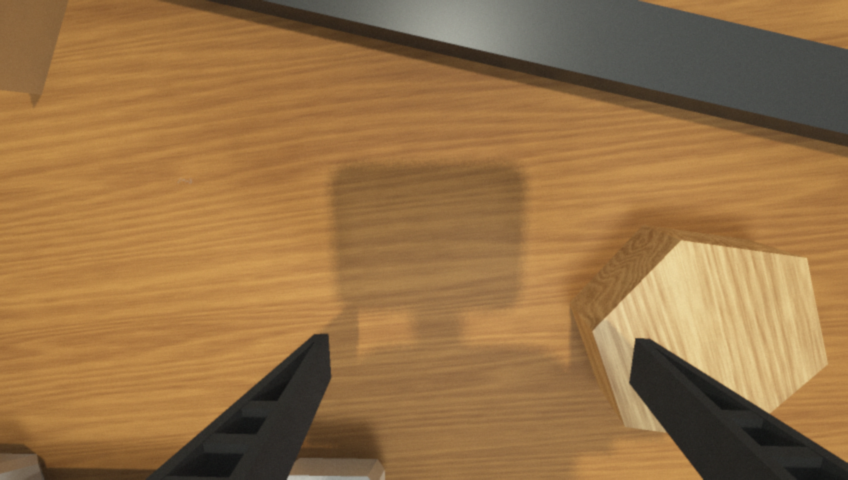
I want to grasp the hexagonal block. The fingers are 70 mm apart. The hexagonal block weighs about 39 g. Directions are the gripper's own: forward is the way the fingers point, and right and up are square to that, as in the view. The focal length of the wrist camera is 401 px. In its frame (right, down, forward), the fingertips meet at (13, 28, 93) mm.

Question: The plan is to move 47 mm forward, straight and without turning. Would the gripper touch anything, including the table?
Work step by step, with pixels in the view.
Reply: Path of the gripper's tip: (479, 358) to (465, 287)
Height above the table: 45 mm to -1 mm
After 25 mm, a finger hits the hexagonal block at (591, 330).
Answer: Yes
